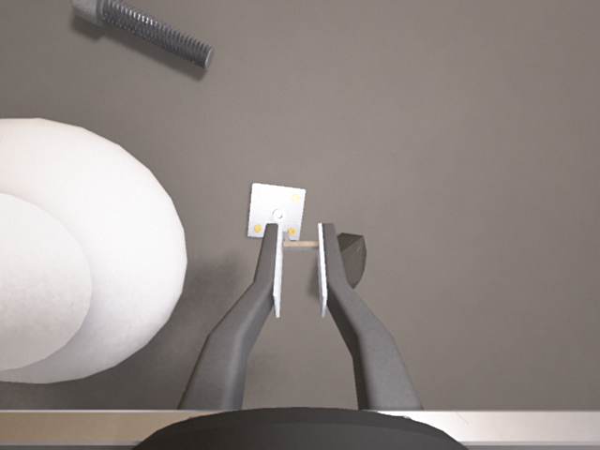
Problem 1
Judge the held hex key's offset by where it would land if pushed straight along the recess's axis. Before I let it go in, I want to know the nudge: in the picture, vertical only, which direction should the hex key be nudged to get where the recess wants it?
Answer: Up
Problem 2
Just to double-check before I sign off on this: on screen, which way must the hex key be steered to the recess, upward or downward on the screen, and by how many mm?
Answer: Upward, 2 mm
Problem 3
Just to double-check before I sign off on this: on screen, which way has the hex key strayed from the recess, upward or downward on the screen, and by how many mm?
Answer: Downward, 2 mm
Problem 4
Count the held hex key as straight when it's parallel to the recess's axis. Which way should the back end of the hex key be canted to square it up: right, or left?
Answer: It should be canted right.
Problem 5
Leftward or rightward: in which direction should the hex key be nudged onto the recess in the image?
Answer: Rightward
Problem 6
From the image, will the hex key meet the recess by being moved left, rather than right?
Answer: No
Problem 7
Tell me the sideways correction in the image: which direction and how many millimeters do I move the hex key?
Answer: Right, 3 mm
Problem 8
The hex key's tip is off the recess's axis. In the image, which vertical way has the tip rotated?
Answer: Down
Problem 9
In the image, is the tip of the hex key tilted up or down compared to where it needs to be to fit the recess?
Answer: down
